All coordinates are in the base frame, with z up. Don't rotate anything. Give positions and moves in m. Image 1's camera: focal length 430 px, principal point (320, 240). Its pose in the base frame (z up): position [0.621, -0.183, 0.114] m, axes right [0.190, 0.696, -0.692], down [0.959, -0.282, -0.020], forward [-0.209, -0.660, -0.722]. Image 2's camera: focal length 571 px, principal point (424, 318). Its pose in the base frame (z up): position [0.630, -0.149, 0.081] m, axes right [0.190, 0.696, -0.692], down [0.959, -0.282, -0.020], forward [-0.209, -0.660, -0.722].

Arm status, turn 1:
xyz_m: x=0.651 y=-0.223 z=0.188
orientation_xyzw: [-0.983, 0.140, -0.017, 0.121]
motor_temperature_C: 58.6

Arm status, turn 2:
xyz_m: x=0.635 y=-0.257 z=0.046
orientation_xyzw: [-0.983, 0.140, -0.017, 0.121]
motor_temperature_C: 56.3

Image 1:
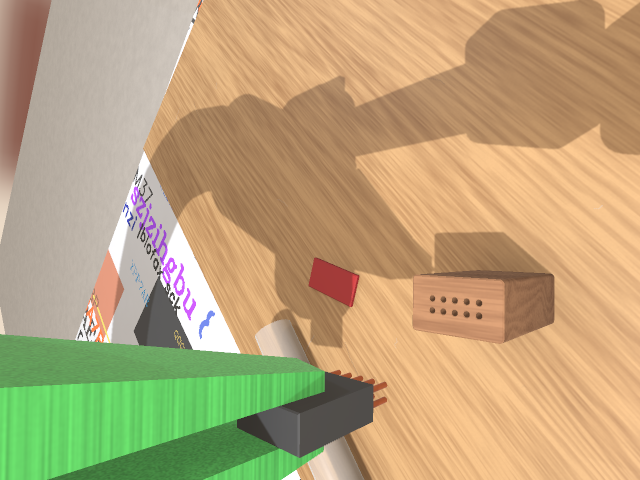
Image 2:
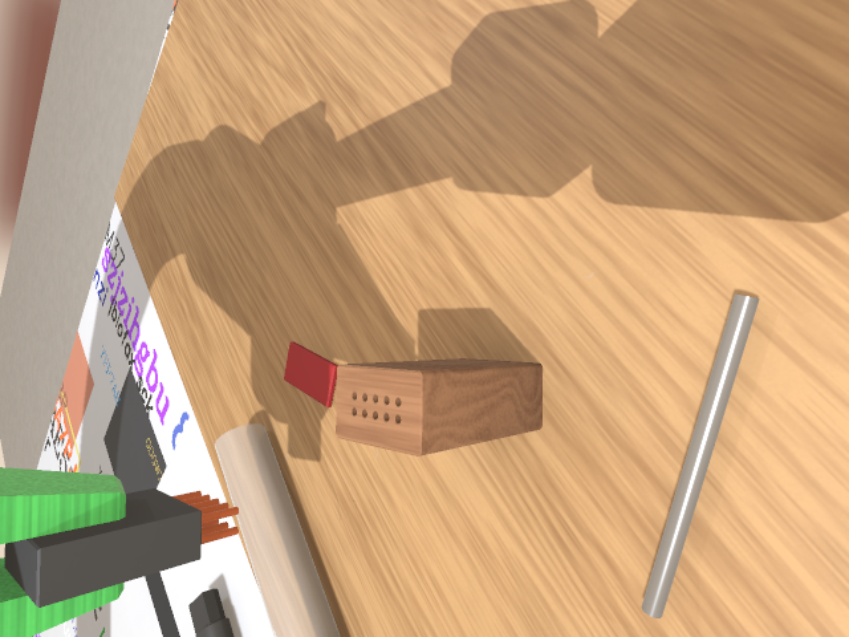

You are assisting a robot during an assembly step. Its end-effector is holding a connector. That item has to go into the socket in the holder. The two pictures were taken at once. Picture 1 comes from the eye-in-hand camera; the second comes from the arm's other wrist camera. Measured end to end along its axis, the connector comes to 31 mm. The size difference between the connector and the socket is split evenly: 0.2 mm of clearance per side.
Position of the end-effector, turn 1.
x=0.651 y=-0.223 z=0.188
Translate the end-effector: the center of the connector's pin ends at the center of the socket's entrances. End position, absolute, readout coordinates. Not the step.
x=0.621 y=-0.243 z=0.016
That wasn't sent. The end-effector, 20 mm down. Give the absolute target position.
x=0.635 y=-0.257 z=0.026
